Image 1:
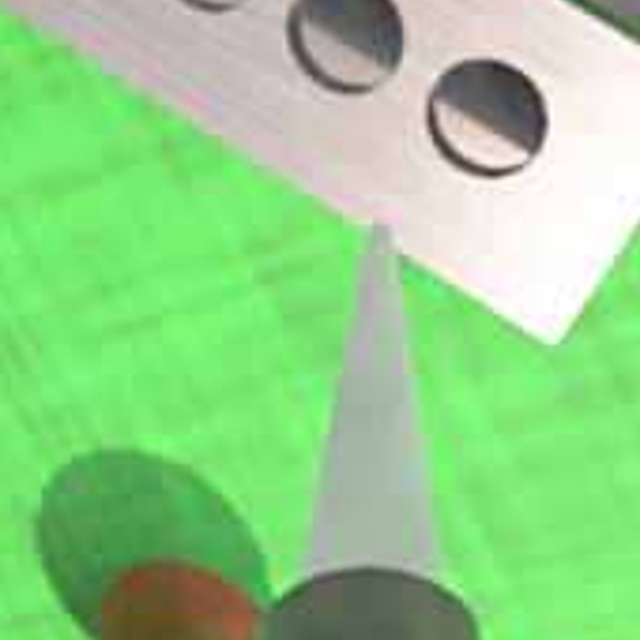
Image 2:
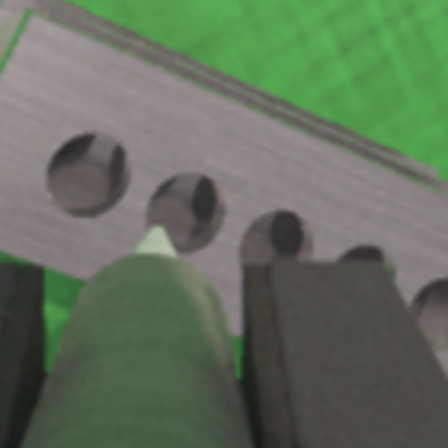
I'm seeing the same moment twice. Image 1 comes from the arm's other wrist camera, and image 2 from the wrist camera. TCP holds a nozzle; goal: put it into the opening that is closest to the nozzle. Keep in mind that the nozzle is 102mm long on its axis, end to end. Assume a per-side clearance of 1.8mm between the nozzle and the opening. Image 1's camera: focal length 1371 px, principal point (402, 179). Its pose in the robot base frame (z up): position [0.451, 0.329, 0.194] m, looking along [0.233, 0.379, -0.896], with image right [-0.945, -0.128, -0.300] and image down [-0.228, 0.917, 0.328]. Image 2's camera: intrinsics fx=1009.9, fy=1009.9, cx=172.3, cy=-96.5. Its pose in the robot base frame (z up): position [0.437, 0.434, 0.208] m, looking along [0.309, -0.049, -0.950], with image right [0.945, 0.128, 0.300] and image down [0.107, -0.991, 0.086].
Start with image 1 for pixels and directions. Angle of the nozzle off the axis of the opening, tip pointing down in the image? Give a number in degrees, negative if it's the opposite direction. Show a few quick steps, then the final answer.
Tip at (379, 230)
30 mm back along its center line: (373, 458)
If it were straight, that would be at (251, 376)
The difference has a component of 77.0 px down in the image
At about 11.7 px/mm, that's 77.0 / 11.7 = 6.6 mm
Its rear end leans asin(6.6 / 30) = 13° that way, so its tip points up in the image
Answer: -13
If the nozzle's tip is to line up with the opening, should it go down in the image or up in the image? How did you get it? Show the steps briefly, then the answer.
Tip at (379, 230), opening at (486, 119)
Gap along the axis ≈ 30.4 mm
Pushed straight in, it lands at (464, 134)
Its miss has a component of 17.5 px down in the image
Scale that way ≈ 8.38 px/mm
Offset = 17.5 / 8.38 = 2.1 mm
Answer: Up
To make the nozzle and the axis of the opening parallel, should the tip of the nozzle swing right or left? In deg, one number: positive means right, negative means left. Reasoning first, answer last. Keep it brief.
Tip at (379, 230)
30 mm back along its center line: (373, 458)
If it were straight, that would be at (251, 376)
The difference has a component of 111.5 px right
At about 12.69 px/mm, that's 111.5 / 12.69 = 8.8 mm
Its rear end leans asin(8.8 / 30) = 17° that way, so its tip points left
Answer: 17
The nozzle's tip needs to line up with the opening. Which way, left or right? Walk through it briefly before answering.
Tip at (379, 230), opening at (486, 119)
Gap along the axis ≈ 30.4 mm
Pushed straight in, it lands at (464, 134)
Its miss has a component of 21.8 px left
Scale that way ≈ 8.61 px/mm
Offset = 21.8 / 8.61 = 2.5 mm
Answer: Right
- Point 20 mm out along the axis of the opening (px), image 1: (436, 176)
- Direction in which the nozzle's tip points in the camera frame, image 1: [0.00, -0.54, 0.84]
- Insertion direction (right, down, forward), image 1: [0.30, -0.33, 0.90]
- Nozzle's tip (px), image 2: (156, 234)
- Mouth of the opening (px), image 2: (89, 175)
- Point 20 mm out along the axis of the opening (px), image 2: (119, 222)
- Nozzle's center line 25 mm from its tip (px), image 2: (153, 278)
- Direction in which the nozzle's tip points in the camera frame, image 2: [0.00, 0.13, 0.99]
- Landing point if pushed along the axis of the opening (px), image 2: (104, 161)
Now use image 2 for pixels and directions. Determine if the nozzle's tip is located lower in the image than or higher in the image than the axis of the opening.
Higher
